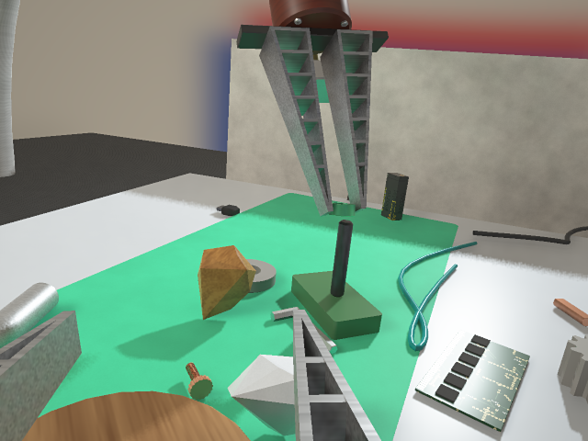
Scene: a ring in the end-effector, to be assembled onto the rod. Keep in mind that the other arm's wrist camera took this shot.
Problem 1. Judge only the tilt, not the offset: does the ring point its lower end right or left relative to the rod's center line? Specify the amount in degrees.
Right, 2.3°
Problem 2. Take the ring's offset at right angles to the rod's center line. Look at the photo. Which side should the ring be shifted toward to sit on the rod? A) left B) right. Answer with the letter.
B
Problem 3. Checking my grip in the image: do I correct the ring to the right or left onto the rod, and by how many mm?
Right, 5 mm
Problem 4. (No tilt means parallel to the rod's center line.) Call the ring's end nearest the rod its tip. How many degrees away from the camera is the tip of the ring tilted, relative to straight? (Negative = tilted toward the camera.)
-11.0°
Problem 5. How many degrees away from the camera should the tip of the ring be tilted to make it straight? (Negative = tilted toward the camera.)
11.0°
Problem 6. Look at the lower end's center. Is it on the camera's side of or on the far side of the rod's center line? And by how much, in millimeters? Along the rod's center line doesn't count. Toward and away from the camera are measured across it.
Can't tell exactly from this view: somewhere between 10 mm to the camera's side and 1 mm to the far side. I'd look again from closer, or from another side.
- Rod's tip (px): (346, 221)
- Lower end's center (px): (339, 214)
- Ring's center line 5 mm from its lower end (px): (340, 207)
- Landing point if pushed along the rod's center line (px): (339, 220)
